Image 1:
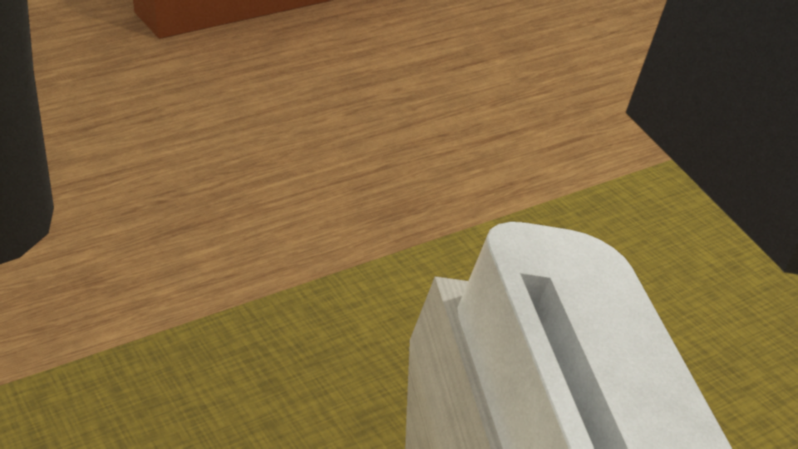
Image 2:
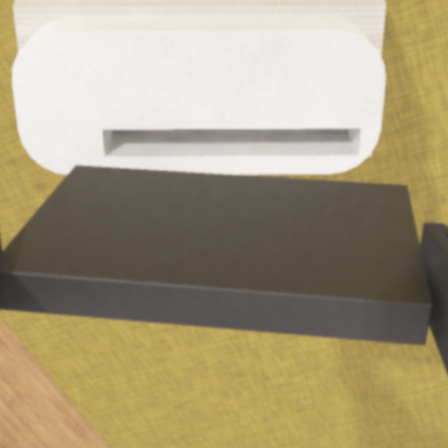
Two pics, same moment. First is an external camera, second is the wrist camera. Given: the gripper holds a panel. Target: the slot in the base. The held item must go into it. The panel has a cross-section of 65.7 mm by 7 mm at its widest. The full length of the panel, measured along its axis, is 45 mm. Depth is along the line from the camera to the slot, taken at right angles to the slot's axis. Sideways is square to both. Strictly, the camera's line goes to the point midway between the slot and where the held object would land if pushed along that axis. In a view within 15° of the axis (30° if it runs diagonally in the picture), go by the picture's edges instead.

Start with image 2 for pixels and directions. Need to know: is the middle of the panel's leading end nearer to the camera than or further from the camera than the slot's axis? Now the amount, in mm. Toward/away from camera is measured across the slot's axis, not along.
nearer, 6.1 mm
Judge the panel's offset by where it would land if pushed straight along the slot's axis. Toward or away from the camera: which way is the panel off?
Toward the camera
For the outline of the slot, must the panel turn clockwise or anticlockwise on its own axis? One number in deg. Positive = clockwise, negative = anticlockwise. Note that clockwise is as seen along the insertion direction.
-1
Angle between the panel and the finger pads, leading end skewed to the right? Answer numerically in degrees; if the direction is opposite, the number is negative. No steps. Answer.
8
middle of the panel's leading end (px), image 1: (710, 185)
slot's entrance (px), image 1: (580, 377)
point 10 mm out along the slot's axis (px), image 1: (599, 339)
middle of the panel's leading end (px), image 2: (237, 190)
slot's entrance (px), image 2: (231, 142)
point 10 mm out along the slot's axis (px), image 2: (232, 155)
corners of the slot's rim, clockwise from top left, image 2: (101, 129), (361, 128), (359, 155), (104, 156)
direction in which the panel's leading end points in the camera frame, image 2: [0.14, -0.46, 0.87]
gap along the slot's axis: 47.4 mm
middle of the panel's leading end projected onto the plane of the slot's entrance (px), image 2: (232, 119)
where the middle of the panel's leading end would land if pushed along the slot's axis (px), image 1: (607, 381)
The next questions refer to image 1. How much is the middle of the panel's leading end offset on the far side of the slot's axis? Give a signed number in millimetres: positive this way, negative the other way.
3.4
